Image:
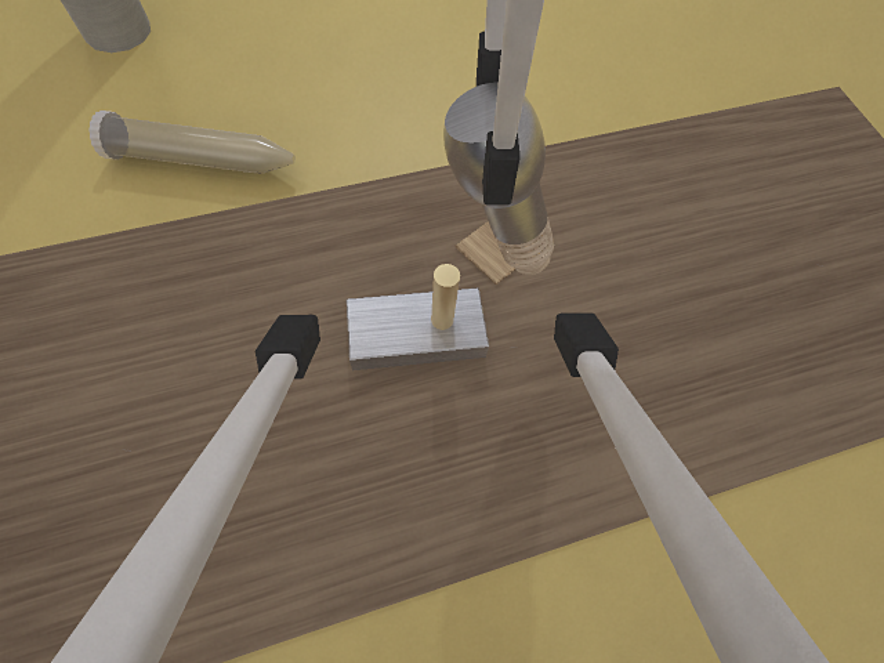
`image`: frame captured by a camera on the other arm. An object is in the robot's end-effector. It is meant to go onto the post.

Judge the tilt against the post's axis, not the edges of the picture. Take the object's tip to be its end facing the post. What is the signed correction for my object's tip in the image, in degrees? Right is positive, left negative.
-22°

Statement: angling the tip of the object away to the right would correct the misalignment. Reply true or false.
false

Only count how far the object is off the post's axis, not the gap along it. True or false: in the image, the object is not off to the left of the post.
True

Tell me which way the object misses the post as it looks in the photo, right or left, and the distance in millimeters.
Right, 32 millimeters

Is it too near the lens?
No

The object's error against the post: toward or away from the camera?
Away
